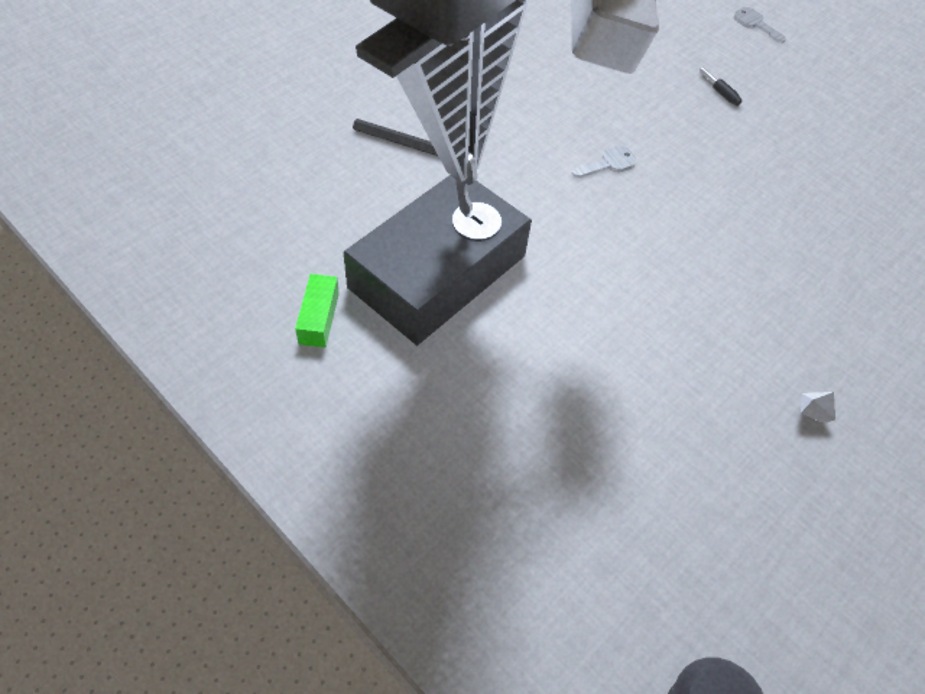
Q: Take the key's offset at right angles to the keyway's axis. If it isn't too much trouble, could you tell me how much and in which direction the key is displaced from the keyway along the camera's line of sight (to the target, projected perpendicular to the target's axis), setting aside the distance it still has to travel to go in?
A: 6.9 mm toward the camera
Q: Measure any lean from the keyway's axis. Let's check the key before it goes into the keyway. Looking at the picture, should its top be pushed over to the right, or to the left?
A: Right
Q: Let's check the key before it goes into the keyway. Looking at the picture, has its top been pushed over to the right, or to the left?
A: Left
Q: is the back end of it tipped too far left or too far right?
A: left
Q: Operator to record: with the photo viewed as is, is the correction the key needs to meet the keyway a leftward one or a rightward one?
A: Rightward
